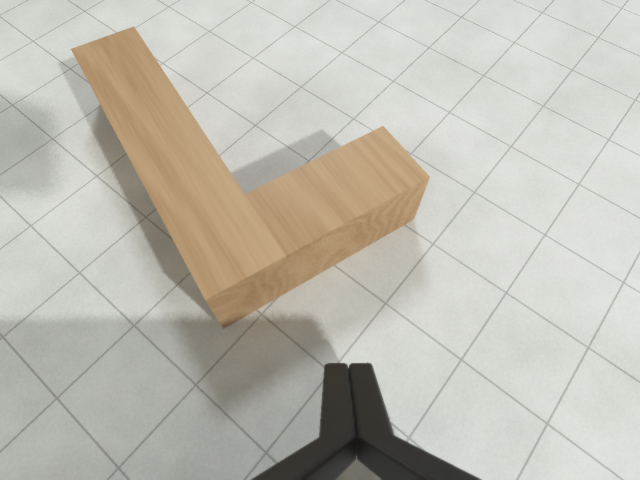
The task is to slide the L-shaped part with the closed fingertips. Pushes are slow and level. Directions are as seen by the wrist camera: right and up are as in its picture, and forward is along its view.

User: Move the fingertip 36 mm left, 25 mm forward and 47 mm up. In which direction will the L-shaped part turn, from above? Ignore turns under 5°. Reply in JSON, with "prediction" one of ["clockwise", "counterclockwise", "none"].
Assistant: {"prediction": "none"}

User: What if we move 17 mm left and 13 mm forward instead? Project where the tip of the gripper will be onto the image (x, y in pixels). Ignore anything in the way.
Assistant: (297, 363)

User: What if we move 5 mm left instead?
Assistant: (333, 375)
